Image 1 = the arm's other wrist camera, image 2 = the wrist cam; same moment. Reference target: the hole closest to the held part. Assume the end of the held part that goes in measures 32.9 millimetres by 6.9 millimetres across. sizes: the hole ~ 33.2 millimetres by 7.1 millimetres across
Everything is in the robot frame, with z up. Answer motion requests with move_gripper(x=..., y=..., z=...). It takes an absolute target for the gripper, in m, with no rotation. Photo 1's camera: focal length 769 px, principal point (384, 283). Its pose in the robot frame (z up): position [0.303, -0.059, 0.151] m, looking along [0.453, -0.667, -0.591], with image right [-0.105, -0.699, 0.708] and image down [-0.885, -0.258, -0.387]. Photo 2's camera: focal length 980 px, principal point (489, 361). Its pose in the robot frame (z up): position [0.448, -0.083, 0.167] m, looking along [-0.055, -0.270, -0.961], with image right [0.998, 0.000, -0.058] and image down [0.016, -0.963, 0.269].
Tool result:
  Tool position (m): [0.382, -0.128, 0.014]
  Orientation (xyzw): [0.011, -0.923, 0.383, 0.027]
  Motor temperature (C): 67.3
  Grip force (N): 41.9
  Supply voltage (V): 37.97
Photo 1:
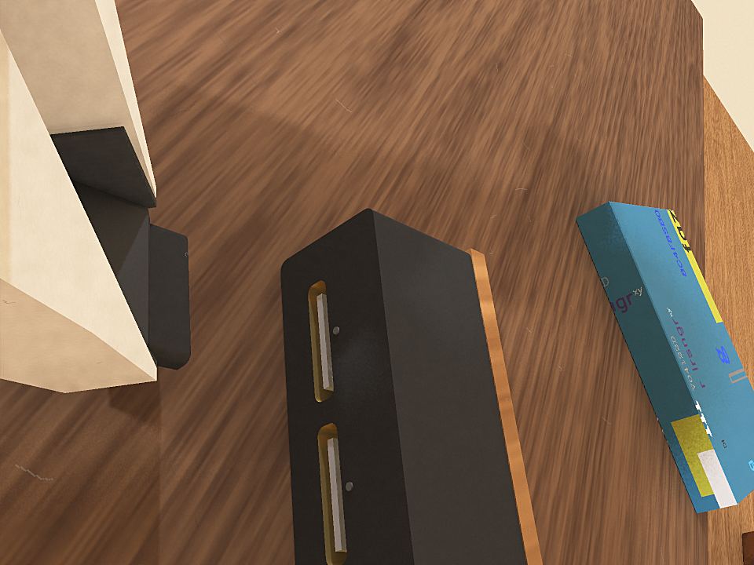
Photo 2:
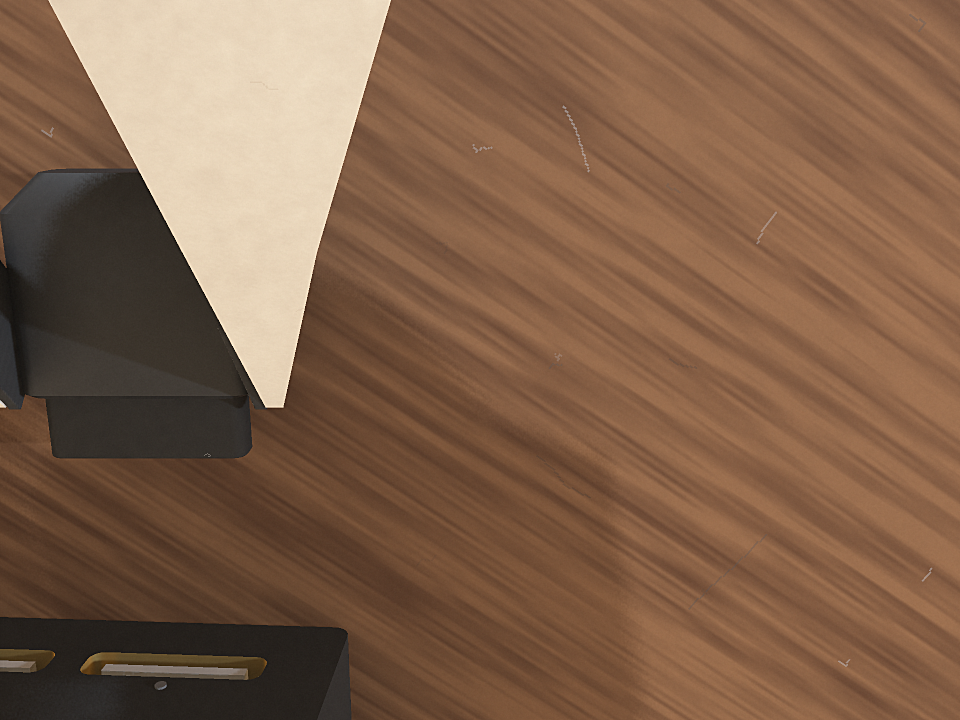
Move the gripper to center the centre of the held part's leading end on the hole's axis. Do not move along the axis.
move_gripper(x=0.382, y=-0.128, z=0.014)
